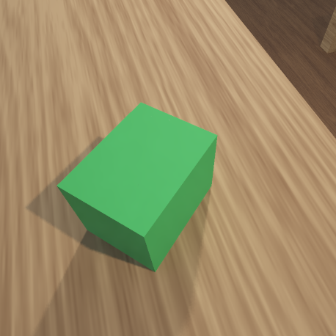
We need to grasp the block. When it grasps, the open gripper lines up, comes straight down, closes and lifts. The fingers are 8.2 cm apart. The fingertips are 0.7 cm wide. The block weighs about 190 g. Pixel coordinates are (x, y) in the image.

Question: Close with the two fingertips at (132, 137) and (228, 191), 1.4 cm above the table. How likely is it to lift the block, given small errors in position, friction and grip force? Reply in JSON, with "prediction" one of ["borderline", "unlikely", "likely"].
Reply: {"prediction": "likely"}
